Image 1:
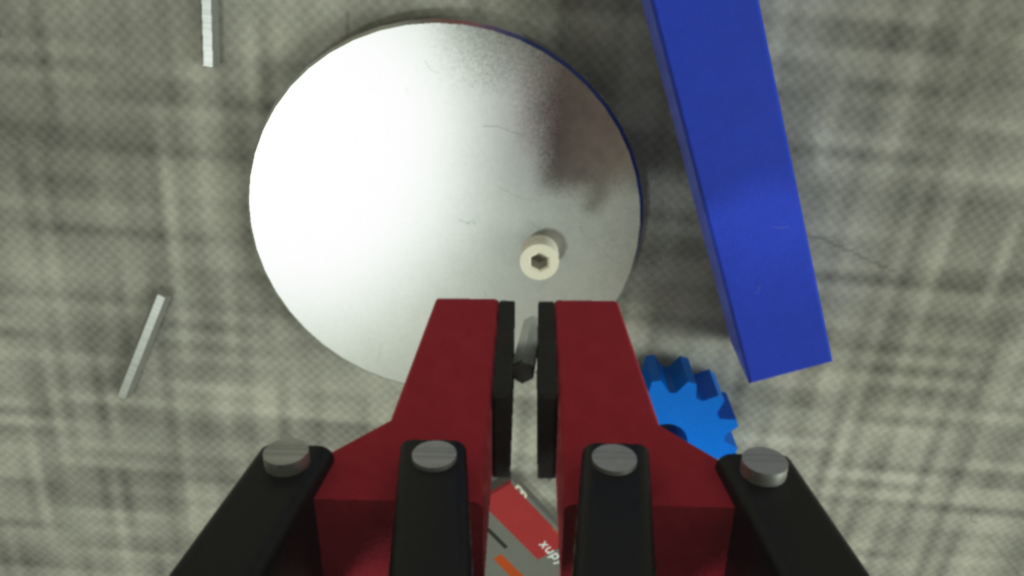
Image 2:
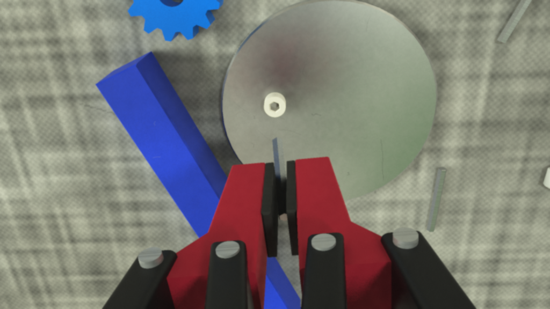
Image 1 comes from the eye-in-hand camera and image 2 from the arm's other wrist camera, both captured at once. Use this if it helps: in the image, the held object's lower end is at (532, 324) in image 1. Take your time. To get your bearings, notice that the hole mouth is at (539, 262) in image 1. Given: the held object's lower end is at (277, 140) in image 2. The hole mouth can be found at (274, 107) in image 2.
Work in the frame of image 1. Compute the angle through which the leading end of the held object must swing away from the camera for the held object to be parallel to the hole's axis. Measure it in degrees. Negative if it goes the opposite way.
-16

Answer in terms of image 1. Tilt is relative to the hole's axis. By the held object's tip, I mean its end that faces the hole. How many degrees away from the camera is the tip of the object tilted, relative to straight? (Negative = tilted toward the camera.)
16°

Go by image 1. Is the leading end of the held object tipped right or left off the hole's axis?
right

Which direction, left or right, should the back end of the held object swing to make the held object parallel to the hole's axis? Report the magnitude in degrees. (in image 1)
right, 2 degrees

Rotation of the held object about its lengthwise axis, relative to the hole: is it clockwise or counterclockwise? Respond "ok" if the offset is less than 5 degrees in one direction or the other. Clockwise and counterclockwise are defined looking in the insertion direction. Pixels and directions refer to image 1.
ok

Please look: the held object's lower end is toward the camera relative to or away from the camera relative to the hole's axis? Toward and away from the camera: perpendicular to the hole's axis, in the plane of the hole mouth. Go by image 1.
toward

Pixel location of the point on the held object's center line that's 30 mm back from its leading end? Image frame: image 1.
(522, 371)

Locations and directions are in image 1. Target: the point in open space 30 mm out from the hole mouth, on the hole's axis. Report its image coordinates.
(540, 335)

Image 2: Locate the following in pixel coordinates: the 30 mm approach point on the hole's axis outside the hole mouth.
(272, 141)

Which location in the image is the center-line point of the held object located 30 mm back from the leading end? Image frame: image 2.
(284, 216)

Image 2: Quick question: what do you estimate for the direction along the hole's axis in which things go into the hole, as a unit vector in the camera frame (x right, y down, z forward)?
[0.02, -0.44, 0.90]

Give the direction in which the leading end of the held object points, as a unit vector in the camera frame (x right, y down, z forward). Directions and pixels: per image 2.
[-0.06, -0.67, 0.74]

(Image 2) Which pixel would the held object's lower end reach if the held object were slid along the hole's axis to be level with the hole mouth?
(278, 109)

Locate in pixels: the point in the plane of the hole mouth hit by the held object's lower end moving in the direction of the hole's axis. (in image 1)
(532, 257)
